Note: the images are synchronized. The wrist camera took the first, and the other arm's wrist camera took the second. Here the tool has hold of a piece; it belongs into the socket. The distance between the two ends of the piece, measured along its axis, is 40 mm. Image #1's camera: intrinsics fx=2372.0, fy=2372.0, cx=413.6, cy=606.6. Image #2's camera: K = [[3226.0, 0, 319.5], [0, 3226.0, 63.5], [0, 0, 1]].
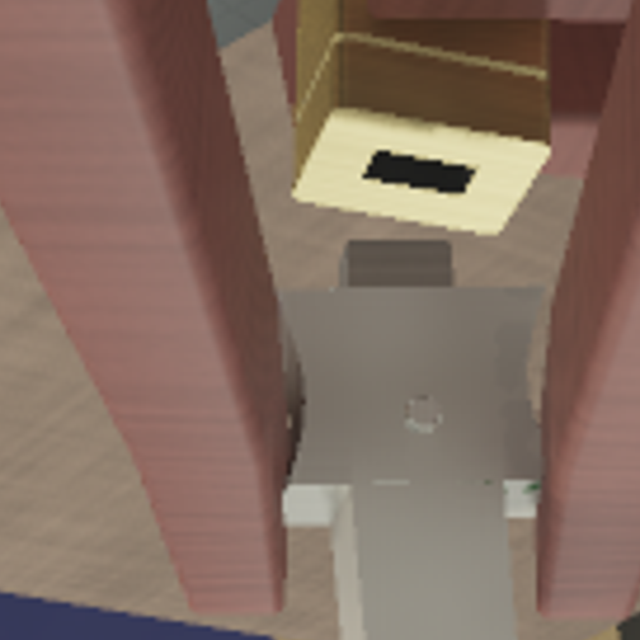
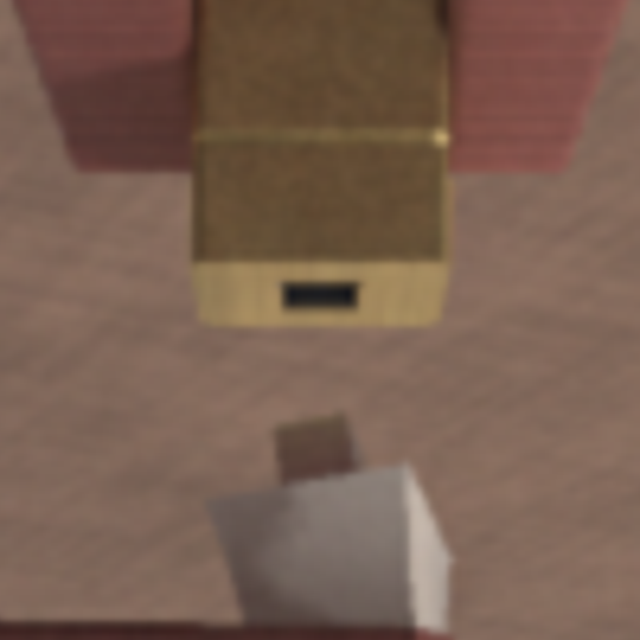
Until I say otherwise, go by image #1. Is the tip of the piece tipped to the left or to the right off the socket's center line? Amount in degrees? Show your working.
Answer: Tip at (393, 249)
30 mm back along its center line: (426, 635)
If it were straight, that would be at (389, 614)
The difference has a component of 37.3 px to the right
At about 13.96 px/mm, that's 37.3 / 13.96 = 2.7 mm
Its back end leans asin(2.7 / 30) = 5° that way, so its tip points to the left
Answer: Left, 5°
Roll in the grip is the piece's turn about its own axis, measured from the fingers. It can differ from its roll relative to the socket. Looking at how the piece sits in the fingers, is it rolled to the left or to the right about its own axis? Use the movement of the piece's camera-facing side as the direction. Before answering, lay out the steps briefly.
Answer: Across its tip, its midline runs from (341, 249) to (445, 248)
Square in the fingers, that would run from (341, 253) to (446, 245)
So it's rolled about 10° to the right
Answer: Right
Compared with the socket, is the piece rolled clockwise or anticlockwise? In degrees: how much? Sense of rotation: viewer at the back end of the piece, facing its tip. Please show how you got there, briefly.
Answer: Across its tip, its midline runs from (341, 249) to (445, 248)
Matched to the socket, that would run from (343, 247) to (443, 251)
So it's rolled about 7° anticlockwise
Answer: Anticlockwise, 7°
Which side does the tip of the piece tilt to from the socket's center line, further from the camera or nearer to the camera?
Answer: Nearer
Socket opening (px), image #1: (419, 173)
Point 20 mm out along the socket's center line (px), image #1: (418, 403)
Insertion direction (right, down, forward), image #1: [0.01, -0.92, 0.40]
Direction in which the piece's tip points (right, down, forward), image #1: [-0.08, -0.97, 0.23]
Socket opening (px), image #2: (319, 295)
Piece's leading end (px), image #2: (319, 437)
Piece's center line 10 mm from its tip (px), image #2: (346, 623)
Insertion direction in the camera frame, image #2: [0.00, -0.97, 0.26]
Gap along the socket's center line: 7.2 mm
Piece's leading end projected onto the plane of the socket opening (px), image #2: (319, 302)
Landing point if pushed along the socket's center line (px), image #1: (394, 168)
